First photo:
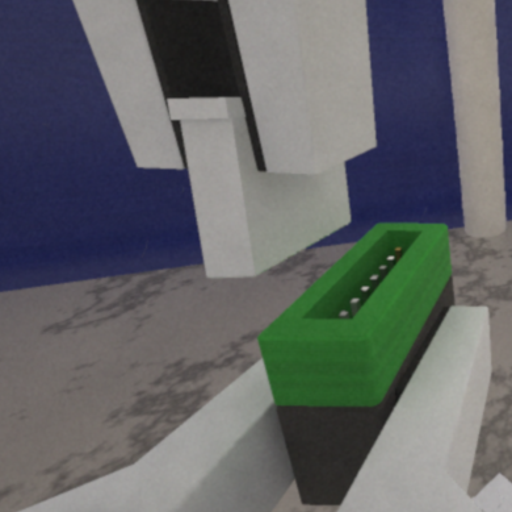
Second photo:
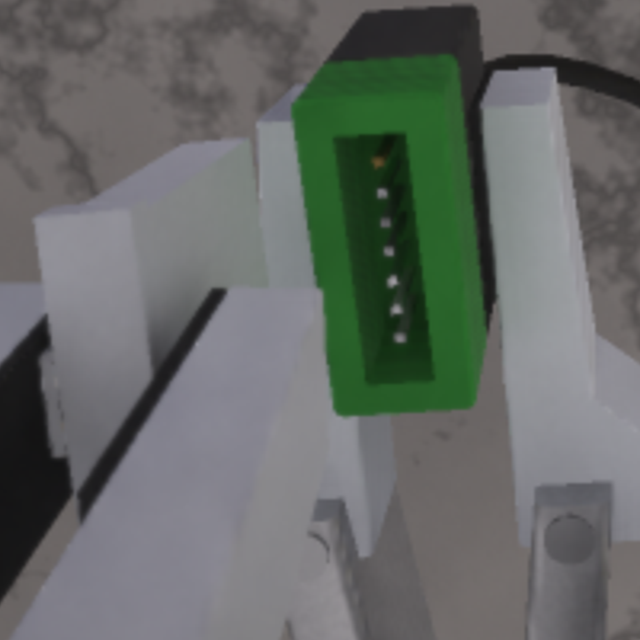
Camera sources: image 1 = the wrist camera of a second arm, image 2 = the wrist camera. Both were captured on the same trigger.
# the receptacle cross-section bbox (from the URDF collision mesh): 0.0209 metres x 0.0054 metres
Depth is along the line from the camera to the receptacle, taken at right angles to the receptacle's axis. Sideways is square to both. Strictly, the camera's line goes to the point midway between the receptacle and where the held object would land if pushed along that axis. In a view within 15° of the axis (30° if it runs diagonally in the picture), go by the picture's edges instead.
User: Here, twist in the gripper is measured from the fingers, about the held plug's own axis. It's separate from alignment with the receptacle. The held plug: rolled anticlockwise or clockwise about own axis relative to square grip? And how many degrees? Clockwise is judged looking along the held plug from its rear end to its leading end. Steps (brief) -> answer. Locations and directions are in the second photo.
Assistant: Across its leading end, its midline runs from [217, 139] to [253, 408]
Square in the fingers, that would run from [235, 138] to [236, 408]
So it's rolled about 7° anticlockwise
Answer: anticlockwise, 7 degrees
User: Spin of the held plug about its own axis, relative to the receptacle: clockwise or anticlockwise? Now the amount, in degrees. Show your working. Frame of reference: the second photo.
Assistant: Across its leading end, its midline runs from [217, 139] to [253, 408]
Matched to the receptacle, that would run from [223, 138] to [248, 408]
So it's rolled about 2° anticlockwise
Answer: anticlockwise, 2 degrees
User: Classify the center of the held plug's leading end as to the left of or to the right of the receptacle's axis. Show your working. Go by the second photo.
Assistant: Leading end at [235, 274], receptacle at [385, 262]
Gap along the axis ≈ 2.3 mm
Pushed straight in, it lands at [246, 259]
Its miss has a component of 125.8 px to the left
Scale that way ≈ 13.2 px/mm
Offset = 125.8 / 13.2 = 9.5 mm
Answer: left
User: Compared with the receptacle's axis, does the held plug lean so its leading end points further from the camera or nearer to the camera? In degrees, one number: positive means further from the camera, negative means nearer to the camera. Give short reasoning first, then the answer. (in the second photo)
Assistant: If it were straight, the held plug would be seen about 35° from end-on
It's seen about 29° from end-on
Its rear end leans 35 - 29 = 6° nearer to the camera, so its leading end points further from the camera
Answer: 6
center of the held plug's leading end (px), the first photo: [292, 246]
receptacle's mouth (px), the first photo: [372, 266]
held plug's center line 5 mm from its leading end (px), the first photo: [287, 208]
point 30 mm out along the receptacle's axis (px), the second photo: [263, 579]
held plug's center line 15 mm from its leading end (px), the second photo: [140, 371]
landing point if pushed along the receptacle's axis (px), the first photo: [295, 262]
